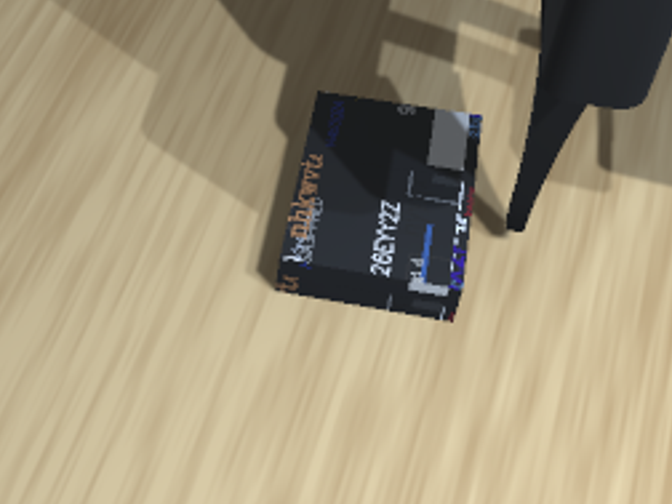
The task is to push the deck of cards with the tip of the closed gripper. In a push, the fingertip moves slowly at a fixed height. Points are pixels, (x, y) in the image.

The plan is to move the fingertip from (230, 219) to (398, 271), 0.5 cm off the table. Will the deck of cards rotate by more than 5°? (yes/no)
yes
